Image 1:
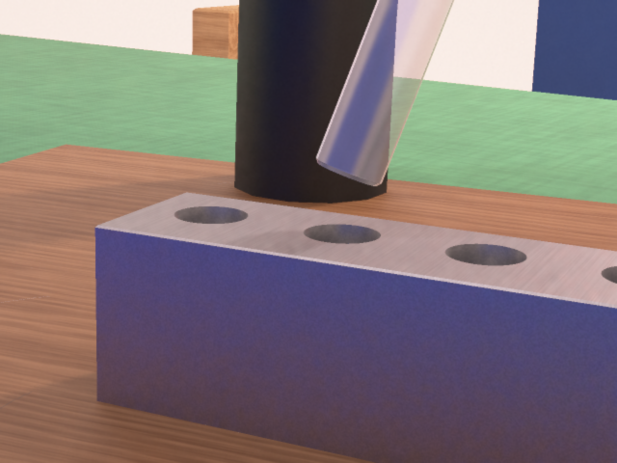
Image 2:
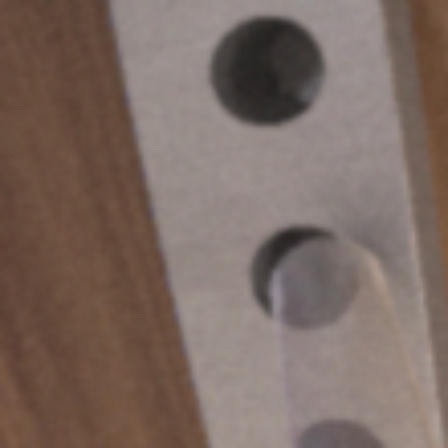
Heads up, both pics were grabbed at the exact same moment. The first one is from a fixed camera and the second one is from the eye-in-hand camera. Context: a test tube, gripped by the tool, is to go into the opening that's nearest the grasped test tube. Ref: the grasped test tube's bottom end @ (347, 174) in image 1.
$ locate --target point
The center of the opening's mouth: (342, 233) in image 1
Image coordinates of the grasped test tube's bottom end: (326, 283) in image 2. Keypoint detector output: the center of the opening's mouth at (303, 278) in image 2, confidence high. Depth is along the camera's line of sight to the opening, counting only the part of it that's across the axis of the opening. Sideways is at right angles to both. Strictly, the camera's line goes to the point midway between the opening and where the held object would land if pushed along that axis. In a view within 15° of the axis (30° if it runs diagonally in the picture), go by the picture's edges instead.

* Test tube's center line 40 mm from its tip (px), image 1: (410, 14)
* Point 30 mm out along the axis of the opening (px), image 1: (347, 106)
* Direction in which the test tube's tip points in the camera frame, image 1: [-0.36, 0.92, 0.13]
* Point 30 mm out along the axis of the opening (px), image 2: (261, 337)
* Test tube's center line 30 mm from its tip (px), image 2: (351, 398)
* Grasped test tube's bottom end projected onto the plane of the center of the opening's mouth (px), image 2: (339, 262)
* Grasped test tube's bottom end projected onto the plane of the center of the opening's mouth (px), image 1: (345, 226)

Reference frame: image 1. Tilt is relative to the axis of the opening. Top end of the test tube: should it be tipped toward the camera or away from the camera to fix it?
toward

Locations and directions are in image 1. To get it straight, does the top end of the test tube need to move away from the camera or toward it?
Toward

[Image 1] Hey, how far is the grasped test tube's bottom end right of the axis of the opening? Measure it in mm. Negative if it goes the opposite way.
0.7

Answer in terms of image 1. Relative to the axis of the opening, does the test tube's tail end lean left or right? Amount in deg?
Right, 19.2°

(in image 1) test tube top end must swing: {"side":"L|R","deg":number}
{"side":"L","deg":19.2}

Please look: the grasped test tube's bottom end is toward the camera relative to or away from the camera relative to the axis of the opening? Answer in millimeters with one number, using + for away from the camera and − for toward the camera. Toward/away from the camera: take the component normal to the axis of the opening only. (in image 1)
6.6
